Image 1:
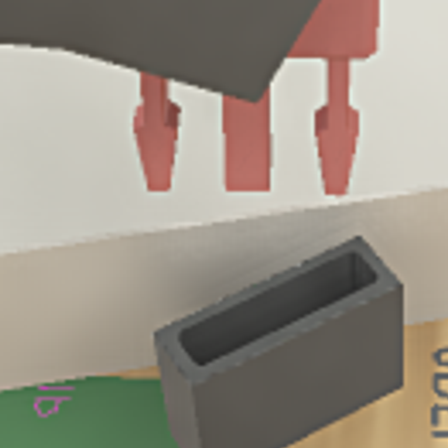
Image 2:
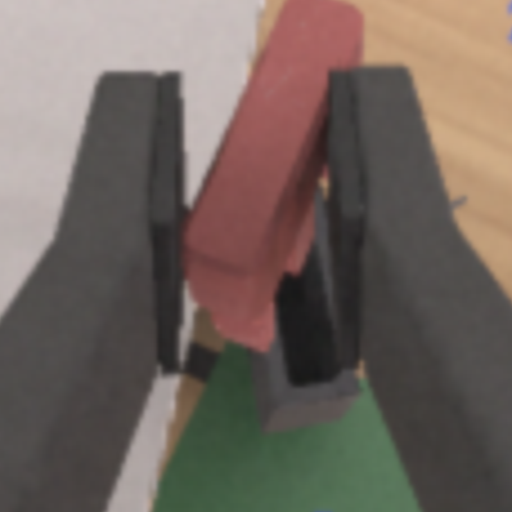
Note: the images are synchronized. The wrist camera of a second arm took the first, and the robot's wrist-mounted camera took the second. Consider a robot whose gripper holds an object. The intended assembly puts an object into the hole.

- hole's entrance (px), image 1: [279, 306]
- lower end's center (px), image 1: [248, 179]
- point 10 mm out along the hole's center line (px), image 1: [275, 262]
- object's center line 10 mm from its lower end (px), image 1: [247, 121]
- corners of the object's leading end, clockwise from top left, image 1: [152, 163], [346, 168], [346, 196], [147, 191]
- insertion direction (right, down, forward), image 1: [-0.01, 0.69, 0.73]
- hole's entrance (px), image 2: [296, 275]
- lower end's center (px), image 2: [283, 246]
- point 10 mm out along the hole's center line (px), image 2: [303, 258]
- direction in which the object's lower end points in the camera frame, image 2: [-0.04, 0.50, 0.86]
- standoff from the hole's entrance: 24.0 mm
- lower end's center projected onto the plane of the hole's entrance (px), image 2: [268, 286]
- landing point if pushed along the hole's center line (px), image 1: [259, 291]

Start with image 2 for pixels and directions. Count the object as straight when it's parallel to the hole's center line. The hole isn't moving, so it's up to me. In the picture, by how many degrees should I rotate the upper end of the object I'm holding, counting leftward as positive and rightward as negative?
-6.5°

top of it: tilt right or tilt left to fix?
right

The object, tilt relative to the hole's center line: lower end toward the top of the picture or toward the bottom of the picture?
down

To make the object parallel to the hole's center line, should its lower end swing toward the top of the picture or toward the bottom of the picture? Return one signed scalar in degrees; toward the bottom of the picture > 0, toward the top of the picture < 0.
-5.2

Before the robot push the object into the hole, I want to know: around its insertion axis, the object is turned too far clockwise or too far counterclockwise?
Too far clockwise

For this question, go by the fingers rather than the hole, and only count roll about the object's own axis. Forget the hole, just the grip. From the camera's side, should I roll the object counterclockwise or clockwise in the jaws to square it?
counterclockwise

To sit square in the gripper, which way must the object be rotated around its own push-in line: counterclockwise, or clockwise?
It must be rotated counterclockwise, by 23.2 degrees.

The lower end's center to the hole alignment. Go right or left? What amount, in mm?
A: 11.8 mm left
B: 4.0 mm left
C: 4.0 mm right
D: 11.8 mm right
C

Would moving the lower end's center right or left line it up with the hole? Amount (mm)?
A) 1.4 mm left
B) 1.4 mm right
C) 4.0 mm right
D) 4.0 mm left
C

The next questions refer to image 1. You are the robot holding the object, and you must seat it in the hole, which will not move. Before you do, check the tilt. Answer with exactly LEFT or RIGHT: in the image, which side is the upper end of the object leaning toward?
RIGHT

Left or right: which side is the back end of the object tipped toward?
Right
